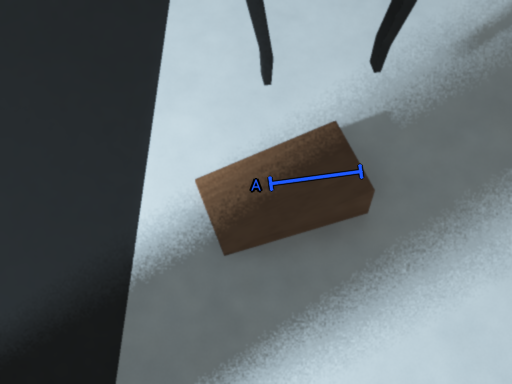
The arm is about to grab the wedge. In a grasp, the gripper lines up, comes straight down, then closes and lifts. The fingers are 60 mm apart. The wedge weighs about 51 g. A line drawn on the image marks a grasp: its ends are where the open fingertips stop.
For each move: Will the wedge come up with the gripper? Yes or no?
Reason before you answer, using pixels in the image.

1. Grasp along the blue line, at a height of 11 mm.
Open fingertips: (270, 183) and (360, 171)
Way in: a finger hits the wedge at (269, 176).
Answer: No
